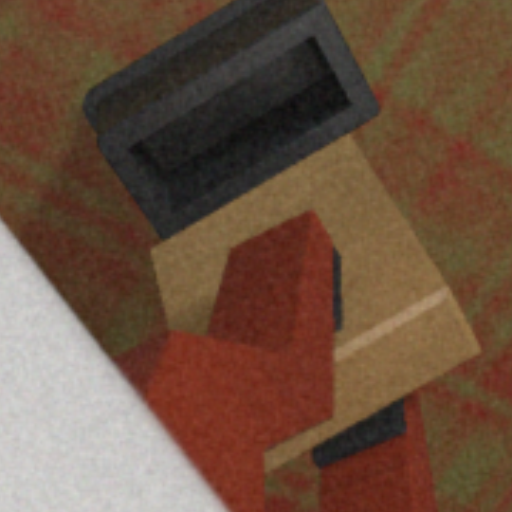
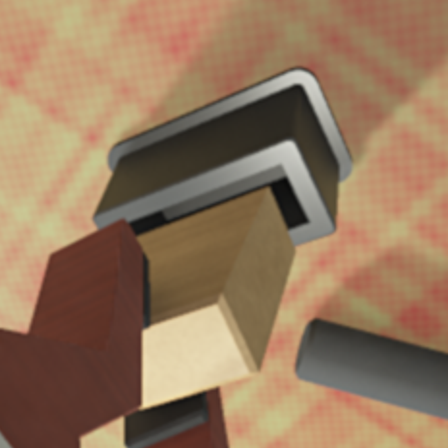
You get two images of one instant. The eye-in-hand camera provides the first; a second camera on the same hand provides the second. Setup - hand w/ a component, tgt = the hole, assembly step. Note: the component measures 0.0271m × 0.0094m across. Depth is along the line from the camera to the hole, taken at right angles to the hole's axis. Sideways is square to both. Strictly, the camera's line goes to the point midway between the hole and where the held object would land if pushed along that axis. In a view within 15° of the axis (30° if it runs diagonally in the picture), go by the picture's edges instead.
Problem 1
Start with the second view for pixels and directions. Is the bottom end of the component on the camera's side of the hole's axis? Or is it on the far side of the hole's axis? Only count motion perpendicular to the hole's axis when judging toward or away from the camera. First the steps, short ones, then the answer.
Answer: The second view: leading end at [190, 251], hole at [210, 224]
The first view: leading end at [266, 217], hole at [241, 126]
Let g be the gap along the axis, d the offset away from the second view's camera, and s the offset to the right in the second view
s ≈ -1.8 mm
In the second view it looks 4.1 mm out along the axis: 0.53 g + 0.85 d + 0.01 s = 4.1
In the first view it looks 11.0 mm out along the axis: 0.27 g - 0.8 d - 0.53 s = 11.0
Solving: g = 18.1 mm, d = -6.4 mm
So: Camera's side
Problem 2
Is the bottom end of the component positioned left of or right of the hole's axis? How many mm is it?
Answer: 1.8 mm left
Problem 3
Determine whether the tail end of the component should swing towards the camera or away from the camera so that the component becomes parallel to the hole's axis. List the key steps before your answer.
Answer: If it were straight, the component would be seen about 34° from end-on
It's seen about 25° from end-on
Its tail end leans 34 - 25 = 9° towards the camera, so its leading end points away from the camera
So: Away
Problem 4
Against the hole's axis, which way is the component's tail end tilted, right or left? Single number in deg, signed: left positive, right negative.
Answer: 6
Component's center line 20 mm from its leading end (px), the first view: [306, 310]
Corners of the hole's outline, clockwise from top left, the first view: [127, 148], [313, 34], [352, 105], [172, 214]
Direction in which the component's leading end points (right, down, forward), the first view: [-0.26, -0.57, 0.78]
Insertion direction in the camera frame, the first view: [-0.20, -0.42, 0.89]
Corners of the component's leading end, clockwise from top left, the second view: [97, 255], [266, 191], [290, 246], [122, 304]
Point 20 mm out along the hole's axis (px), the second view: [191, 299]
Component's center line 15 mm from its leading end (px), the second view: [165, 296]
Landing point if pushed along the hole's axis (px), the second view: [208, 186]
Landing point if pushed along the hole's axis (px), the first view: [247, 174]
